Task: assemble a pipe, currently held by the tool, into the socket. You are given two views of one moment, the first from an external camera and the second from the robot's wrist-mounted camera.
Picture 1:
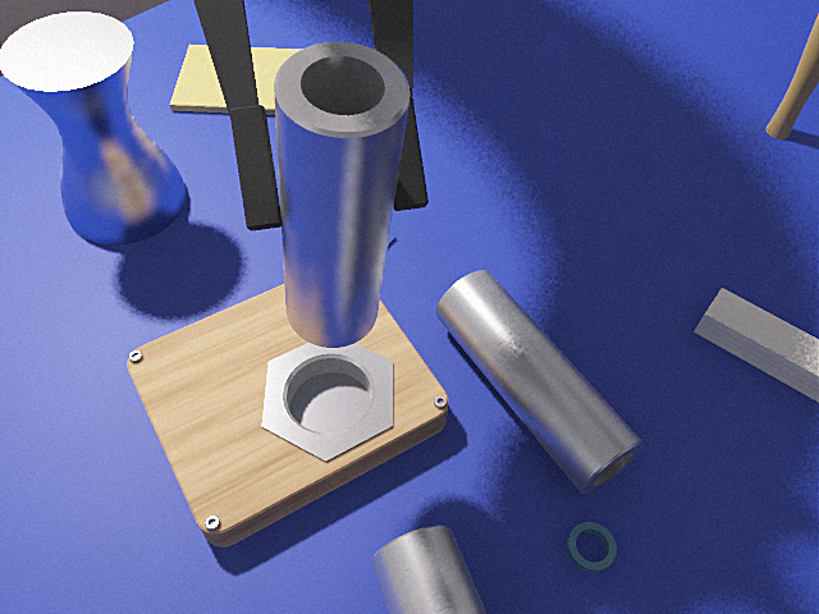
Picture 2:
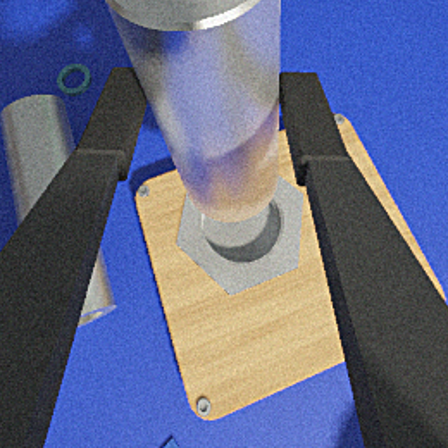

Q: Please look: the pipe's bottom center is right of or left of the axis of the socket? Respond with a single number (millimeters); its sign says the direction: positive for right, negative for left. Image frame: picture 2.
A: -4.9
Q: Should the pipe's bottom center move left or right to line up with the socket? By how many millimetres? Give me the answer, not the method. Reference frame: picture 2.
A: 4.9 mm right
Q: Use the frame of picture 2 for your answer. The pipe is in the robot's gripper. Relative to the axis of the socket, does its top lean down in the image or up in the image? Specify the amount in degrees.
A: 5 deg up
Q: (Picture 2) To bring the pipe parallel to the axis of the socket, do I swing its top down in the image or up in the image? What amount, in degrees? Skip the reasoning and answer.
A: 5 deg down
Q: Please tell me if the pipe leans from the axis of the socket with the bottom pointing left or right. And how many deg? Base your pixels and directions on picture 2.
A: 4 deg right
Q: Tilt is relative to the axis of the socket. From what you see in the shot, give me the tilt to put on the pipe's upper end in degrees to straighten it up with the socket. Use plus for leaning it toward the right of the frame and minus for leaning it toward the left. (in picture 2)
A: 4°
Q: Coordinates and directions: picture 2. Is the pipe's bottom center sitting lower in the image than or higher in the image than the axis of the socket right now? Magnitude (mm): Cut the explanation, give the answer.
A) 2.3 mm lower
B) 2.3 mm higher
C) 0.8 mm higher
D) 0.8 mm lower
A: B
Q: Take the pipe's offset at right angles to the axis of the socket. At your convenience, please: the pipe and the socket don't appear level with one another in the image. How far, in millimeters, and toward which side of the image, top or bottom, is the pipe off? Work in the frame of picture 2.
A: Toward the top, 2.3 mm
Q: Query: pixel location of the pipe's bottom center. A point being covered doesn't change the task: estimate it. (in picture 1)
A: [332, 307]
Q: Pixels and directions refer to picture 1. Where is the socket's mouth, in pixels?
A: [329, 392]
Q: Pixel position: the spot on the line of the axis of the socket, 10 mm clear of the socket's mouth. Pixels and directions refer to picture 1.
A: [327, 381]
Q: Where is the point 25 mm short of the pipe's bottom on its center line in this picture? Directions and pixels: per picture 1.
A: [334, 270]
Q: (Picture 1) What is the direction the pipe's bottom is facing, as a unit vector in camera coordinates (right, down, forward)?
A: [-0.12, 0.52, 0.85]
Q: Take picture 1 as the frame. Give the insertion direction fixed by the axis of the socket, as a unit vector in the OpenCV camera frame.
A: [-0.03, 0.58, 0.81]
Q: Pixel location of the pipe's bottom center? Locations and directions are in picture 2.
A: [230, 173]
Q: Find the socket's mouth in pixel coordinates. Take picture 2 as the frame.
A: [241, 218]
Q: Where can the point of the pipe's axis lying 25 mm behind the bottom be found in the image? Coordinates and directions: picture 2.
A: [224, 144]
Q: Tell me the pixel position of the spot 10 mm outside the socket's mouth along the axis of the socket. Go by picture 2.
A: [241, 214]
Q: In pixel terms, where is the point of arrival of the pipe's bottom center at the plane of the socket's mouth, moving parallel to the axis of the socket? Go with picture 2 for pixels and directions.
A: [230, 213]
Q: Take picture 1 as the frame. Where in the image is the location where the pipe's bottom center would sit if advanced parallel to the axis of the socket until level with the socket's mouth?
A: [340, 395]
